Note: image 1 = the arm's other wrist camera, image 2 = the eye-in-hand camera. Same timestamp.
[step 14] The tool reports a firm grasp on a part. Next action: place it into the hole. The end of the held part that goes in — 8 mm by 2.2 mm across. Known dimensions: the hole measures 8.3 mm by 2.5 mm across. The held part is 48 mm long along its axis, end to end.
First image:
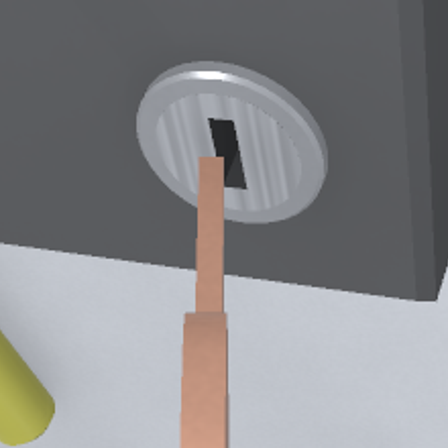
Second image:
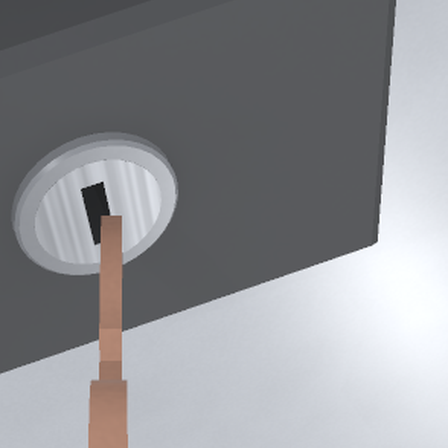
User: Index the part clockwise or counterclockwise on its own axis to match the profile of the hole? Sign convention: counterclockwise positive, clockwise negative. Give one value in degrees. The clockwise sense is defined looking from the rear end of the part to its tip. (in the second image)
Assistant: 8

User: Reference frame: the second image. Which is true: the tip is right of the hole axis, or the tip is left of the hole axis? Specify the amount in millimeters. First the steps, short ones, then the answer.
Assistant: Tip at [112, 223], hole at [98, 214]
Gap along the axis ≈ 1.9 mm
Pushed straight in, it lands at [106, 211]
Its miss has a component of 8.5 px right
Scale that way ≈ 9.45 px/mm
Offset = 8.5 / 9.45 = 0.9 mm
Answer: right, 0.9 mm

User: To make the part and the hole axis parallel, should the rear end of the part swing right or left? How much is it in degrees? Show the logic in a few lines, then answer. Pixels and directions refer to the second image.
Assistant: Tip at [112, 223]
20 mm back along its center line: [110, 382]
If it were straight, that would be at [172, 364]
The difference has a component of 64.0 px left
At about 10.44 px/mm, that's 64.0 / 10.44 = 6.1 mm
Its rear end leans asin(6.1 / 20) = 18° that way, so its tip points right
Answer: right, 18°

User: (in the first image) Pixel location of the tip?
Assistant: [212, 168]

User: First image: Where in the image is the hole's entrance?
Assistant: [228, 154]

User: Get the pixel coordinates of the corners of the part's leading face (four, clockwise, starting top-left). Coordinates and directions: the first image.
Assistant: [200, 158], [224, 158], [224, 178], [200, 178]

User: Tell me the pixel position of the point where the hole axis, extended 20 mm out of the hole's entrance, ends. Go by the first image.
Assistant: [158, 322]

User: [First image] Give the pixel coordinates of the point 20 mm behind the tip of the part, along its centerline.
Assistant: [209, 334]

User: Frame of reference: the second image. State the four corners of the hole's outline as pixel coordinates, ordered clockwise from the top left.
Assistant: [80, 188], [103, 180], [115, 237], [94, 245]

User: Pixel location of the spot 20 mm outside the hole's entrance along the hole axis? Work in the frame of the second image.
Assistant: [157, 352]

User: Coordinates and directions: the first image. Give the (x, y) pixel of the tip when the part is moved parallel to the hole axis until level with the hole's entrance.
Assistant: [218, 153]

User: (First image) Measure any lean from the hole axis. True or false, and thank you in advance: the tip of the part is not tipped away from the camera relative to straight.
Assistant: False

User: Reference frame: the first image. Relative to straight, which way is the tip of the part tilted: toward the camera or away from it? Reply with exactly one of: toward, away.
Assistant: away
